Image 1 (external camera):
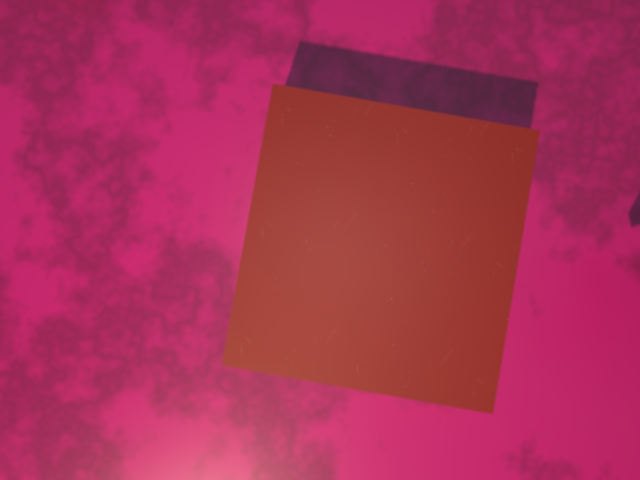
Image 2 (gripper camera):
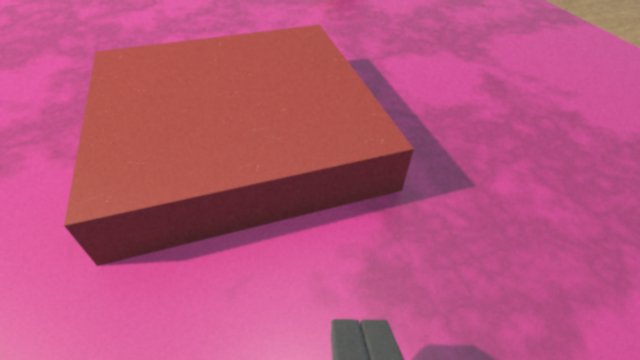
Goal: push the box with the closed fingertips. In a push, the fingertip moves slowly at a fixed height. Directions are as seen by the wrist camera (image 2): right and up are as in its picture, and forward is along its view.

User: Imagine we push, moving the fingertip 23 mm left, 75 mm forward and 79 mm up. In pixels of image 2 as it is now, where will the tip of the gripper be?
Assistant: [296, 110]

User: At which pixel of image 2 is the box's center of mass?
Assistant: [235, 115]

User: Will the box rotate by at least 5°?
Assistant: Yes.

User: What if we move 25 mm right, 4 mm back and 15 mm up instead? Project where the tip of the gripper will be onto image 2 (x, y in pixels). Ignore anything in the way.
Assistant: [450, 283]
